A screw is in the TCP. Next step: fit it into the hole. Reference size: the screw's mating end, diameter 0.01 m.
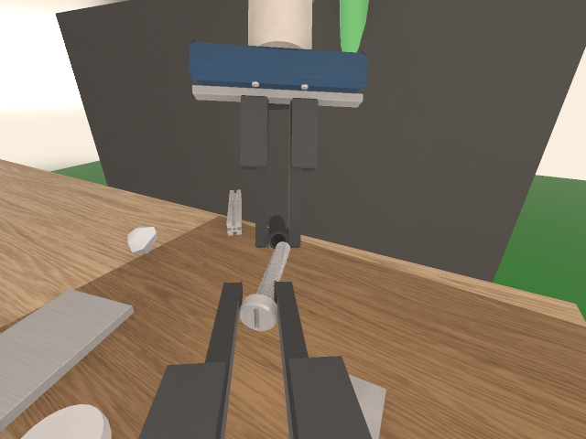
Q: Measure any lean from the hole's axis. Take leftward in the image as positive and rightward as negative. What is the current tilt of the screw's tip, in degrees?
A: -16°

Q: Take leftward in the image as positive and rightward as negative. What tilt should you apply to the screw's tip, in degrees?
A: 16°

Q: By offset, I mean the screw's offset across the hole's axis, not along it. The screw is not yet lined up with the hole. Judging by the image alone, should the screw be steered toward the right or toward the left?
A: Toward the left

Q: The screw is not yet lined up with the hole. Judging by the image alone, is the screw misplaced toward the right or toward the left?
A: Toward the right

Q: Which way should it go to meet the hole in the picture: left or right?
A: Left

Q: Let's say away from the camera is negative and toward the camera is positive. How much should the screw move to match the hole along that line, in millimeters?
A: +2 mm

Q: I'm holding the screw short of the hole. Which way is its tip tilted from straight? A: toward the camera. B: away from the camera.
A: A

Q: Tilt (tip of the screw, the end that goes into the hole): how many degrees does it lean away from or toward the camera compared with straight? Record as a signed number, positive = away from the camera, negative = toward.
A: -12°
